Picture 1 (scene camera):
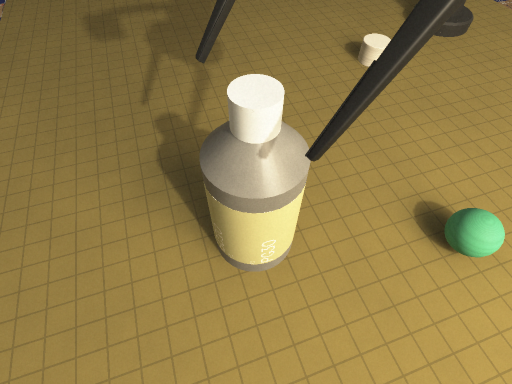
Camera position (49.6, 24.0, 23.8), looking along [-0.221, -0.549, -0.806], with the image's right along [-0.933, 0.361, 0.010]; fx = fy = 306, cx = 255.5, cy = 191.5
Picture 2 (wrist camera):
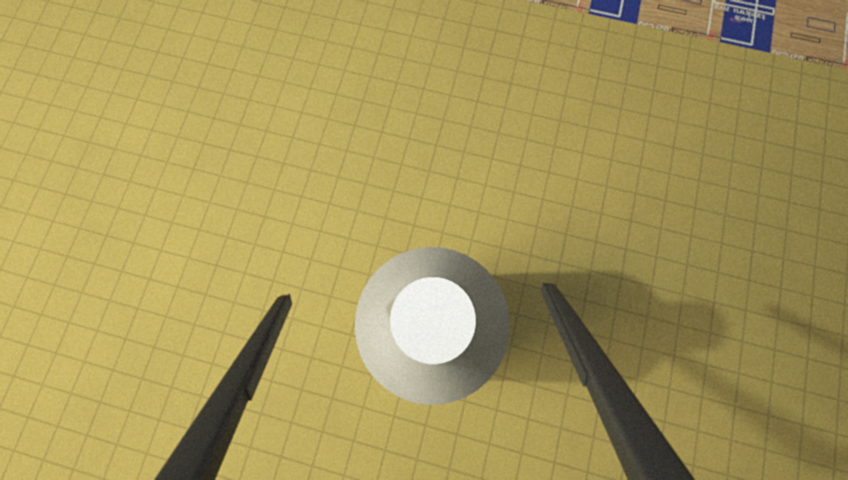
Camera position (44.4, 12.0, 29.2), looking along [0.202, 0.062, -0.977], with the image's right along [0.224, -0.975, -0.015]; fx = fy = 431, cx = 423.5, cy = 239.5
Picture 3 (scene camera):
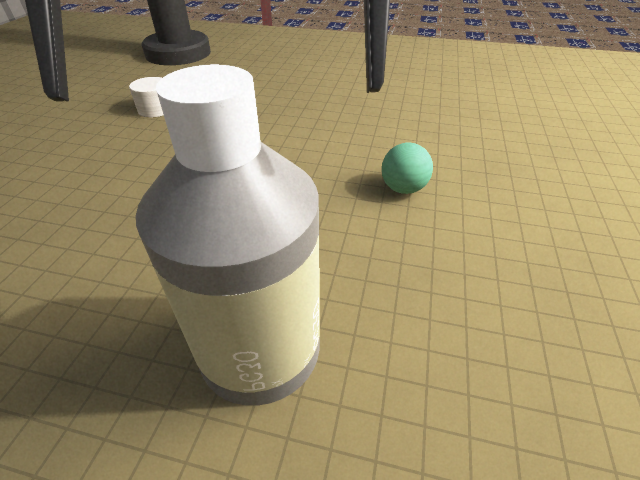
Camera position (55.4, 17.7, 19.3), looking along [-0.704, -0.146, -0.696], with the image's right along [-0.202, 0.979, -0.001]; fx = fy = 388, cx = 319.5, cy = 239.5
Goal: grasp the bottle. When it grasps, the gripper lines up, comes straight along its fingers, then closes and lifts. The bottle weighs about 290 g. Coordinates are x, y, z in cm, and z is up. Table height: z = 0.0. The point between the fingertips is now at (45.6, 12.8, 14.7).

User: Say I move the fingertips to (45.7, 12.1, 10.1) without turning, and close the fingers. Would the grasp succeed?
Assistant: Yes.

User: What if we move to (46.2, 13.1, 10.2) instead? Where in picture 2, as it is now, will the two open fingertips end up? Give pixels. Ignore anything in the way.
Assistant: (319, 291) and (510, 283)

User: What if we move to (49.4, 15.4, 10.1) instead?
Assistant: (292, 212) and (473, 204)

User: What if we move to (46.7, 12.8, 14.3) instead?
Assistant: (304, 269) and (543, 258)

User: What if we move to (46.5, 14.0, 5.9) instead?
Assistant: (325, 290) and (480, 283)

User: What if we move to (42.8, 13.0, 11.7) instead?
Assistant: (289, 374) and (503, 364)

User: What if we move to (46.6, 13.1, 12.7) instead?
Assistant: (307, 276) and (524, 266)

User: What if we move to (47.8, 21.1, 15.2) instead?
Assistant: (77, 183) and (318, 172)

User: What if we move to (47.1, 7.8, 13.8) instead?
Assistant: (445, 291) and (681, 280)
